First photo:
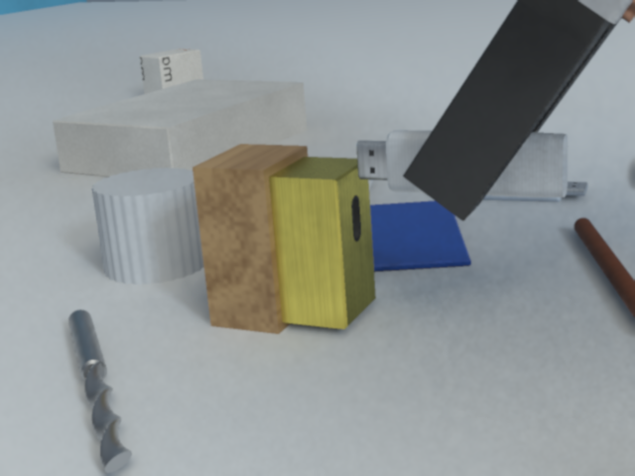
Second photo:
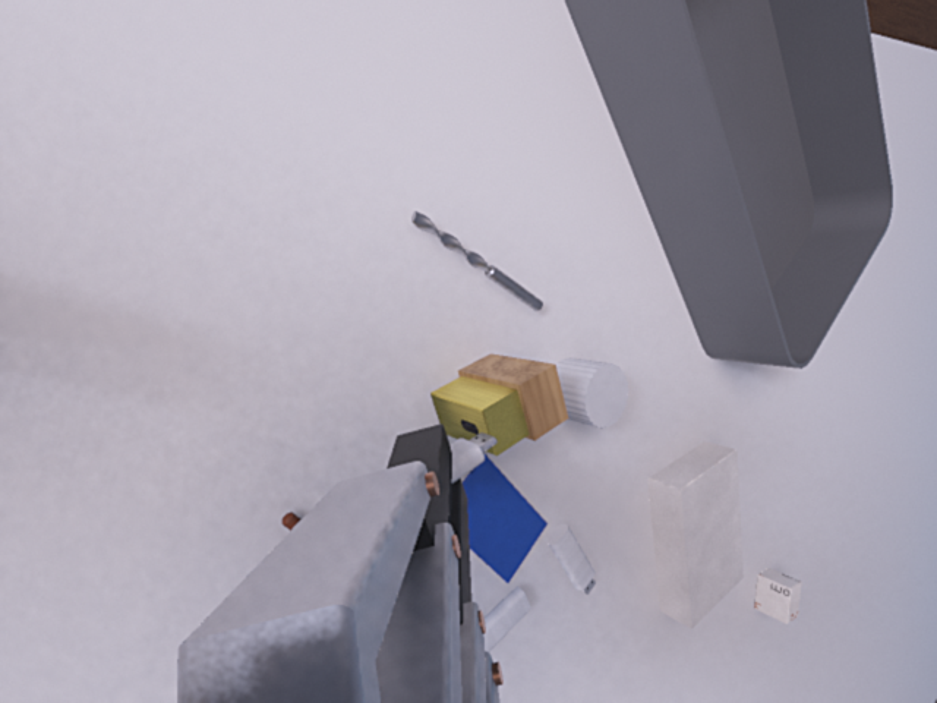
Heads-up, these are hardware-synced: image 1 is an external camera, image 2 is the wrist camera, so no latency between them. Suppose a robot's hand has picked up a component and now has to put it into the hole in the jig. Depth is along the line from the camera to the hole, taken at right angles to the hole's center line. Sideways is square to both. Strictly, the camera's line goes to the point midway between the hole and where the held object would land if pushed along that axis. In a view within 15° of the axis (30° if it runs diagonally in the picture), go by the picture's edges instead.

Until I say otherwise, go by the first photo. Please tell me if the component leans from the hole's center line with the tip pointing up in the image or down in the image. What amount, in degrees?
0.4 deg down
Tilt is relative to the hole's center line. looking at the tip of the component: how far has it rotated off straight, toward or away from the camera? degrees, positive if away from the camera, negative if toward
-2.3°
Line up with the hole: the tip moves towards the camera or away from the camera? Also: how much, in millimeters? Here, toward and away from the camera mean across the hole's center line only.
4.0 mm away
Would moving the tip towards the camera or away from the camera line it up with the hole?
Away
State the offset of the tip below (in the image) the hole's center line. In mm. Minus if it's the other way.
-12.3
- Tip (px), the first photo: [358, 159]
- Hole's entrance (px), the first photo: [356, 218]
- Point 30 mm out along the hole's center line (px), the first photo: [494, 227]
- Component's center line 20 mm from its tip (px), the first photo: [452, 162]
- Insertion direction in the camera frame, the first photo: [-0.91, -0.06, 0.42]
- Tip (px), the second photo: [489, 437]
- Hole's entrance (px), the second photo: [469, 427]
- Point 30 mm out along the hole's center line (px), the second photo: [394, 471]
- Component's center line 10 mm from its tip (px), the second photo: [464, 453]
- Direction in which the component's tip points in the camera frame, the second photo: [0.76, -0.43, 0.49]
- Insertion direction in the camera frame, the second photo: [0.77, -0.39, 0.50]
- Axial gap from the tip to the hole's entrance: 1.6 mm
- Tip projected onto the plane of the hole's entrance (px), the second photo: [492, 435]
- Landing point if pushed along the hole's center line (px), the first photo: [351, 159]
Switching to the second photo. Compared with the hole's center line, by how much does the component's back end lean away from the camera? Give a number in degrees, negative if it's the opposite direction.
1.3
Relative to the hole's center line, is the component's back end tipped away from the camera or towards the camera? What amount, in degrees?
1.3 deg away
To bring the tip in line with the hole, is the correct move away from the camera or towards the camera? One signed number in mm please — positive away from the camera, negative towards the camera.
11.4
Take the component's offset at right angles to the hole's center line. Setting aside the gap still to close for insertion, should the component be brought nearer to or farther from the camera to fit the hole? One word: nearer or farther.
farther
